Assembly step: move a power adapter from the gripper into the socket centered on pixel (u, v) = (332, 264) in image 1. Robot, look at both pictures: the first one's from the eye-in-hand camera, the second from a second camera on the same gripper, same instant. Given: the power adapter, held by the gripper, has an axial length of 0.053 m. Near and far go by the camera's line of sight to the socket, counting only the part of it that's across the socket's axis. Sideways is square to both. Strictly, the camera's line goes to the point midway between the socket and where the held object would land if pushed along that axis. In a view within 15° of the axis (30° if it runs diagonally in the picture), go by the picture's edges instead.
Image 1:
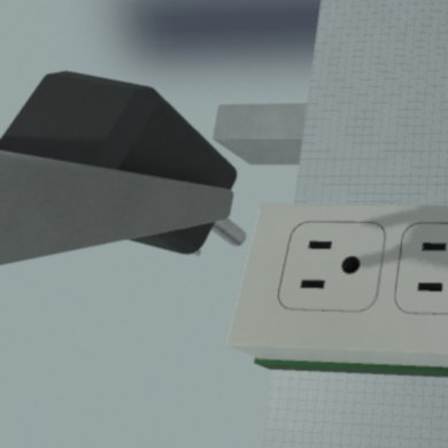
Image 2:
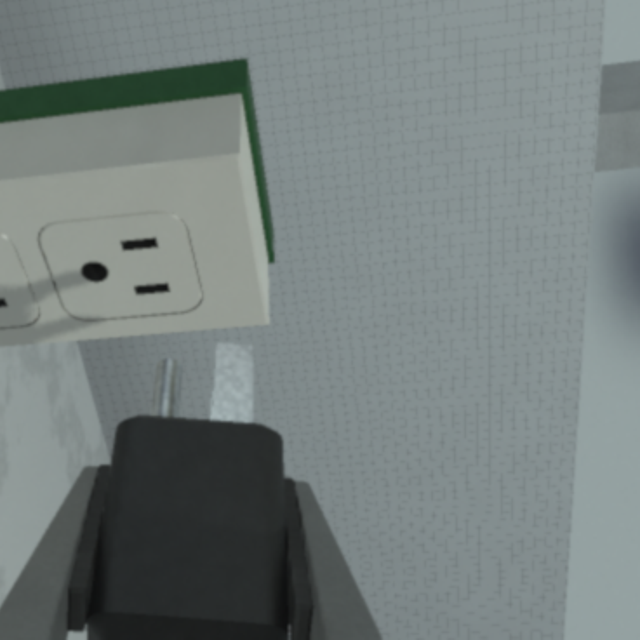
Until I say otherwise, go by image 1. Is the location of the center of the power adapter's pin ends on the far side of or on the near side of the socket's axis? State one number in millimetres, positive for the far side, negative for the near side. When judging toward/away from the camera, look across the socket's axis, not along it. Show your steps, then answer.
Image 1: tip at (218, 233), socket at (332, 264)
Image 2: tip at (202, 367), socket at (121, 269)
Let g be the gap along the axis, d the offset away from image 1's camera, and s the offset downward in image 1
s ≈ 13.5 mm
In image 1 it looks 26.2 mm out along the axis: 0.47 g + 0.88 d - 0.07 s = 26.2
In image 2 it looks 14.8 mm out along the axis: 0.68 g + 0.19 d - 0.7 s = 14.8
Solving: g = 31.8 mm, d = 13.9 mm
Final answer: +13.9

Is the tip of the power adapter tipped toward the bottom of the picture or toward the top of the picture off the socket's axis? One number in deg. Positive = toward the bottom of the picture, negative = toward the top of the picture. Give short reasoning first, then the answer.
Tip at (218, 233)
50 mm back along its center line: (78, 130)
If it were straight, that would be at (77, 129)
The difference has a component of 1.0 px toward the bottom of the picture
At about 5.87 px/mm, that's 1.0 / 5.87 = 0.2 mm
Its rear end leans asin(0.2 / 50) = 0° that way
Final answer: 0

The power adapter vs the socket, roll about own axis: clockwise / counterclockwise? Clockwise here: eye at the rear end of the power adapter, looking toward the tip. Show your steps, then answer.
Across its tip, its midline runs from (206, 258) to (230, 209)
Matched to the socket, that would run from (212, 259) to (225, 208)
So it's rolled about 12° clockwise
Final answer: Clockwise
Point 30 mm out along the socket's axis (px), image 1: (293, 226)
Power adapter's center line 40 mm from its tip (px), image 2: (189, 583)
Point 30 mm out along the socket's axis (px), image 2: (103, 380)
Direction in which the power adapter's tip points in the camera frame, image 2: [0.06, -0.63, 0.78]
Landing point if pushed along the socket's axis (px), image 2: (209, 249)
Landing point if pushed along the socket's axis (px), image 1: (271, 272)
